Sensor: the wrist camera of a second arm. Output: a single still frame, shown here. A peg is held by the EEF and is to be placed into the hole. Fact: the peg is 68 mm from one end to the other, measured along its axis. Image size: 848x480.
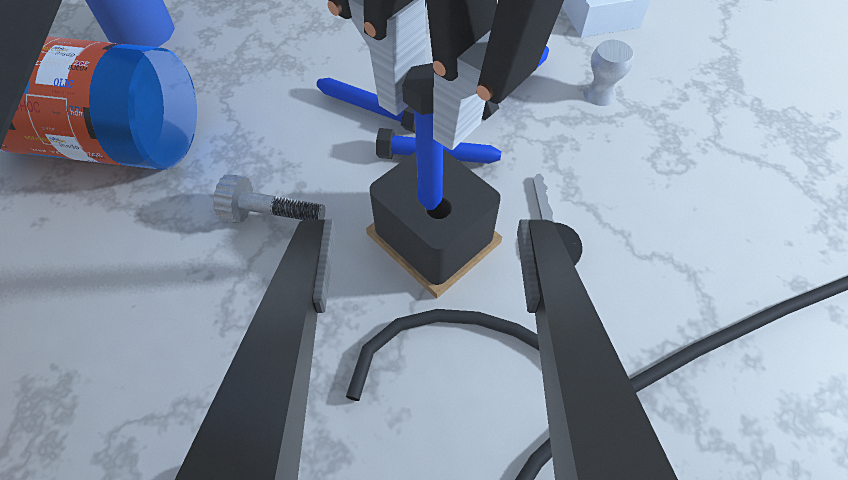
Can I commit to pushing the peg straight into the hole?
Not yet. Shift the peg 3 mm right and 5 mm farther from the camera. Then push it straight in.

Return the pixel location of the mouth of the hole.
(438, 208)

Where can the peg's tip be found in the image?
(430, 205)

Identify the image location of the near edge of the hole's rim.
(438, 218)

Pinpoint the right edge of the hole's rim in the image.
(450, 208)

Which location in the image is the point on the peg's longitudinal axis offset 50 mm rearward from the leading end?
(429, 119)

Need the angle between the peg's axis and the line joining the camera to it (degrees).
36 deg

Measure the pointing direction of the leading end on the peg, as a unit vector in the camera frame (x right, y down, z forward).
[0.02, 0.52, 0.85]

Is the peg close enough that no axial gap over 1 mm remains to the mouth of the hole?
no

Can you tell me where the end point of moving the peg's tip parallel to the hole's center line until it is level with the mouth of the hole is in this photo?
(430, 217)

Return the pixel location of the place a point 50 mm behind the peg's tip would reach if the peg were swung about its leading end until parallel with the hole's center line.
(431, 120)
